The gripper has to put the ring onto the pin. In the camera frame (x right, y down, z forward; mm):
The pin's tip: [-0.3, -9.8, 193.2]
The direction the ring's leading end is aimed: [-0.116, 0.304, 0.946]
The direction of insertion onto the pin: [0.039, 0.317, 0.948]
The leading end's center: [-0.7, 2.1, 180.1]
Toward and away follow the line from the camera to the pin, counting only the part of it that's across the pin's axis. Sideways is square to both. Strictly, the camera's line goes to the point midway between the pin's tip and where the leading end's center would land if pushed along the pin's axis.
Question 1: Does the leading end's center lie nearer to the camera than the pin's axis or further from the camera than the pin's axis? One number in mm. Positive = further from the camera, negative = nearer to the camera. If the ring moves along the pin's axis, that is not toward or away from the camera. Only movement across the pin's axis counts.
-15.3
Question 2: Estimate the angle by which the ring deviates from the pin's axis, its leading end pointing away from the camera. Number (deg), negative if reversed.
+2
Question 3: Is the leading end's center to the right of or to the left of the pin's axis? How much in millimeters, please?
1.9 mm left
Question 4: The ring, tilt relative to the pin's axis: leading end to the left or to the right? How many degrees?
9° left
